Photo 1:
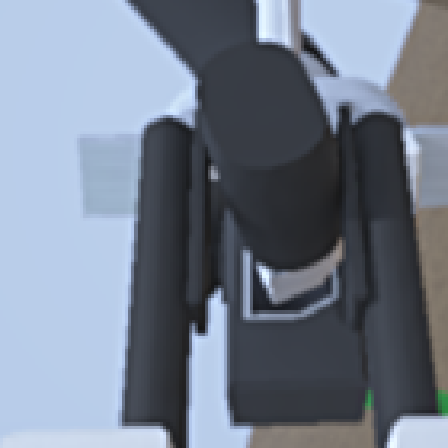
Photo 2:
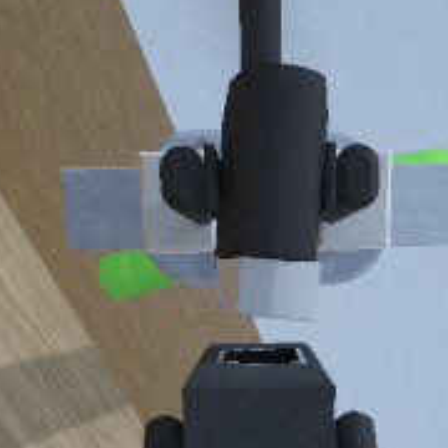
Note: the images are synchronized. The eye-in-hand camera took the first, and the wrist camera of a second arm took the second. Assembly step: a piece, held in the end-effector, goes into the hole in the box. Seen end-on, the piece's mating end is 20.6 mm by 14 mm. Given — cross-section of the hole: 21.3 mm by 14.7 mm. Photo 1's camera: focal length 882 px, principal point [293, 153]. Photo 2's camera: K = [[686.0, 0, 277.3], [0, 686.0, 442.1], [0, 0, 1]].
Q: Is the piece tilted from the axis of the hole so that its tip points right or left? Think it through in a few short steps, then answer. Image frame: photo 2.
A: Tip at [259, 316]
30 mm back along its center line: [271, 151]
If it were straight, that would be at [256, 148]
The difference has a component of 15.7 px right
At about 5.47 px/mm, that's 15.7 / 5.47 = 2.9 mm
Its tail end leans asin(2.9 / 30) = 6° that way, so its tip points left
Final answer: left
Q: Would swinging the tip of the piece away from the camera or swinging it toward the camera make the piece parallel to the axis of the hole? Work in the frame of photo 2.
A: away
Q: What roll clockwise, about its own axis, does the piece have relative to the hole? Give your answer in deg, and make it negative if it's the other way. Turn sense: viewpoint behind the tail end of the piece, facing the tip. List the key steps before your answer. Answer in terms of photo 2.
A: Across its tip, its midline runs from [225, 313] to [293, 318]
Matched to the hole, that would run from [223, 313] to [296, 319]
So it's rolled about 20° counterclockwise
Final answer: -20
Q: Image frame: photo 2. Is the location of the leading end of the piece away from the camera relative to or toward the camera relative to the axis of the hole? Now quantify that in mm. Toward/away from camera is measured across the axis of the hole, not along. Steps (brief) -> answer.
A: Photo 2: tip at [259, 316], hole at [260, 355]
Photo 1: tip at [289, 236], hole at [289, 258]
Let g be the gap along the axis, d the offset away from photo 2's camera, and s the offset to the right in photo 2
s ≈ 0.0 mm
In photo 2 it looks 7.6 mm out along the axis: 0.99 g + 0.13 d = 7.6
In photo 1 it looks 3.7 mm out along the axis: 0.46 g - 0.89 d - 0.03 s = 3.7
Solving: g = 7.7 mm, d = -0.2 mm
Final answer: toward, 0.2 mm
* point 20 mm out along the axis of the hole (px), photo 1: [289, 200]
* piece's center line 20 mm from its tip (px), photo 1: [277, 180]
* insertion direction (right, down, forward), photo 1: [0.00, 0.56, 0.83]
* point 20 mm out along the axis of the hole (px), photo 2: [258, 249]
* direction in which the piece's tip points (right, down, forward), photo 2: [-0.08, 0.98, 0.20]
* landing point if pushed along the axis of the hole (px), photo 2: [260, 356]
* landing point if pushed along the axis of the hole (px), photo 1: [289, 257]
